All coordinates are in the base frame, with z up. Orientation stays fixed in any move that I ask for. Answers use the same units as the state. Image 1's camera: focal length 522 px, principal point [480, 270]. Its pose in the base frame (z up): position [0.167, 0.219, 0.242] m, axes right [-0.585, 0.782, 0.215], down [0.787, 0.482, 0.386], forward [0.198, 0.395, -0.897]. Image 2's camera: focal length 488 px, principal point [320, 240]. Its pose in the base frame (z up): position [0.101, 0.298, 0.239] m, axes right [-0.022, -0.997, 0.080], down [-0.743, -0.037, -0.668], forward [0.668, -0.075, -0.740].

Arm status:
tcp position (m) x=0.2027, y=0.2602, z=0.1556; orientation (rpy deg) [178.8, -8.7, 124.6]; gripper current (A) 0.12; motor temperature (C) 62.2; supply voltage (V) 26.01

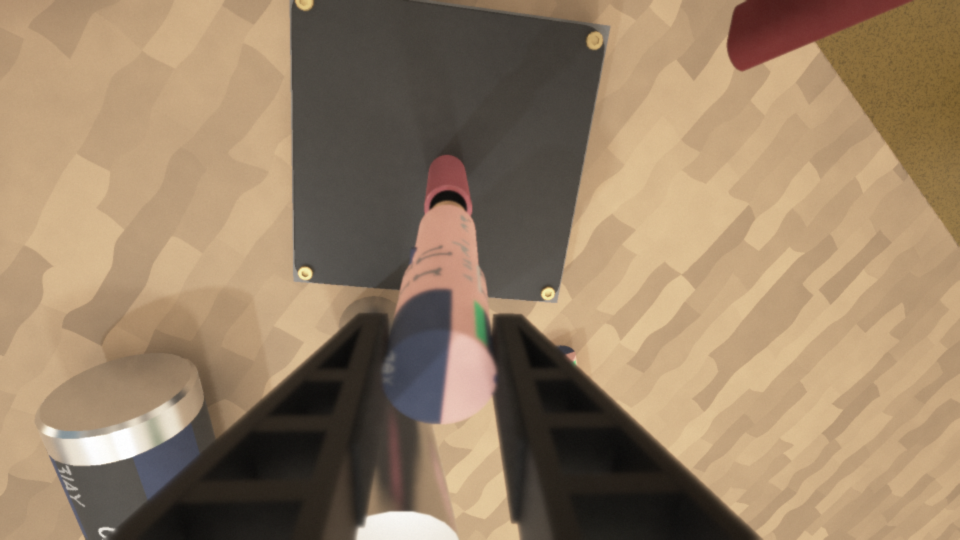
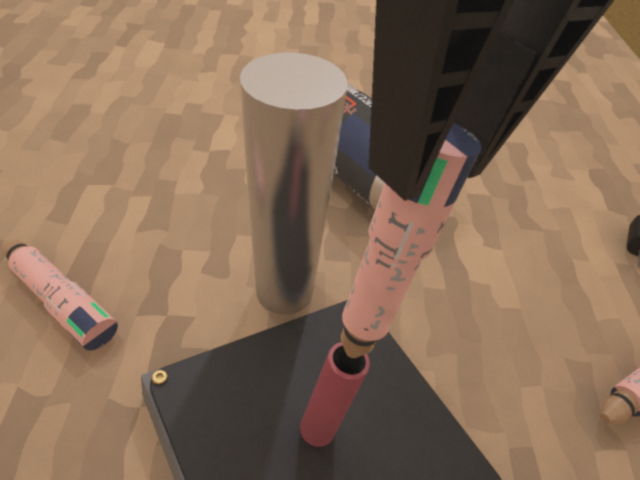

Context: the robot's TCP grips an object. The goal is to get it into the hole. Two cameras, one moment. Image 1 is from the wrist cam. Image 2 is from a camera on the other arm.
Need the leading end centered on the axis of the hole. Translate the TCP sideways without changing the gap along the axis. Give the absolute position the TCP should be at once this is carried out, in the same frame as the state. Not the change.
x=0.2026, y=0.2602, z=0.1556
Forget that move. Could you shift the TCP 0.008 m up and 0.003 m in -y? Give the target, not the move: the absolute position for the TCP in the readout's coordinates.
x=0.2027, y=0.2572, z=0.1636
